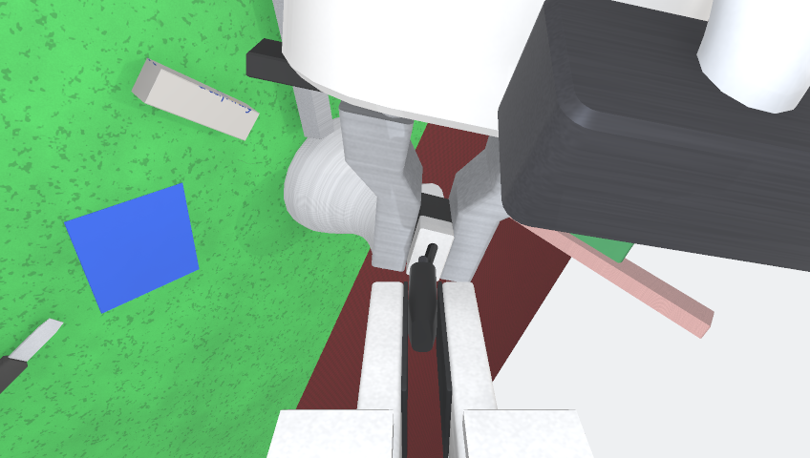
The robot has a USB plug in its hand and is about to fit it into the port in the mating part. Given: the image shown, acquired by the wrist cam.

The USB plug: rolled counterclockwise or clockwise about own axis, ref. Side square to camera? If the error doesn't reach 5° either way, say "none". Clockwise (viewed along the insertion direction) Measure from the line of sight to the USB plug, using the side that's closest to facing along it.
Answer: none
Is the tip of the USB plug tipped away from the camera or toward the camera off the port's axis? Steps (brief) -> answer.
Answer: If it were straight, the USB plug would be seen about 33° from end-on
It's seen about 31° from end-on
Its tail end leans 33 - 31 = 2° toward the camera, so its tip points away from the camera
=> Away
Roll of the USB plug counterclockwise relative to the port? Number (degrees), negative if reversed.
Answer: 15
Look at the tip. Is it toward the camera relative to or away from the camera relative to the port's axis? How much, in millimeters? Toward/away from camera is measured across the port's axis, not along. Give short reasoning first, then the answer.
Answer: Tip at [422, 268], port at [429, 256]
Gap along the axis ≈ 2.2 mm
Pushed straight in, it lands at [422, 264]
Its miss has a component of 7.4 px away from the camera
Scale that way ≈ 3.08 px/mm
Offset = 7.4 / 3.08 = 2.4 mm
=> 2.4 mm away
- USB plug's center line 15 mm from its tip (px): [422, 300]
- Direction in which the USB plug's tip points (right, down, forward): [0.02, -0.46, 0.89]
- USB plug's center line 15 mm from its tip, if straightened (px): [423, 301]
